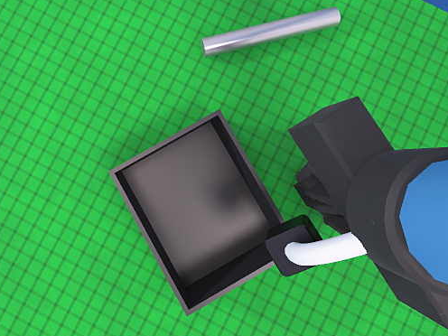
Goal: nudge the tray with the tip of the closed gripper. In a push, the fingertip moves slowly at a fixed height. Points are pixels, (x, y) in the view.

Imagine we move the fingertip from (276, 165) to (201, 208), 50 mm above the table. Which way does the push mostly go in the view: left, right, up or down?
left

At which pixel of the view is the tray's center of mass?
(199, 205)

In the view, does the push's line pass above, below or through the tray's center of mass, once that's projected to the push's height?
Through it

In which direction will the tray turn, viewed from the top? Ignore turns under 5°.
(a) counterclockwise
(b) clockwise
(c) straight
c
